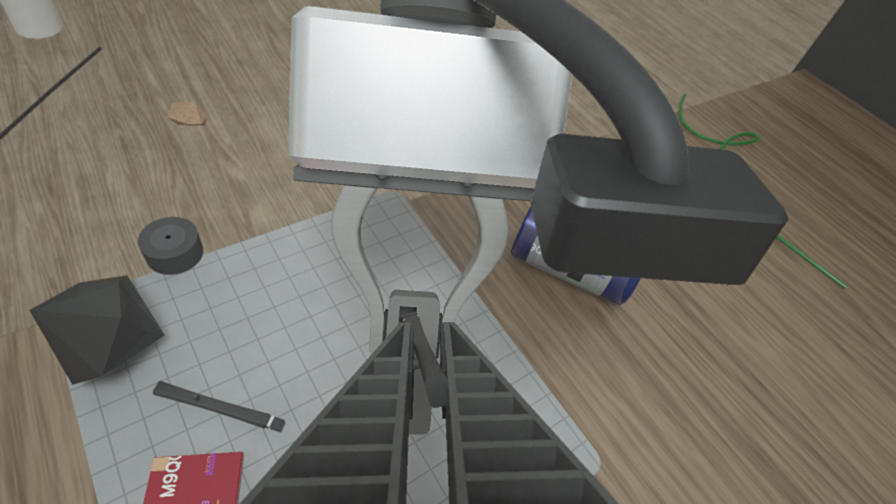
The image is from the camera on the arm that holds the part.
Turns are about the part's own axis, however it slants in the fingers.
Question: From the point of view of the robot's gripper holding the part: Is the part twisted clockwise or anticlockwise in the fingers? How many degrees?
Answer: 14.3° anticlockwise
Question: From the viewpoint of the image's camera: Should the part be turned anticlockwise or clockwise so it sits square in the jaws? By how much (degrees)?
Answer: 14.3° clockwise
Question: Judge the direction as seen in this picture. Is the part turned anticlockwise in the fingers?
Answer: Yes
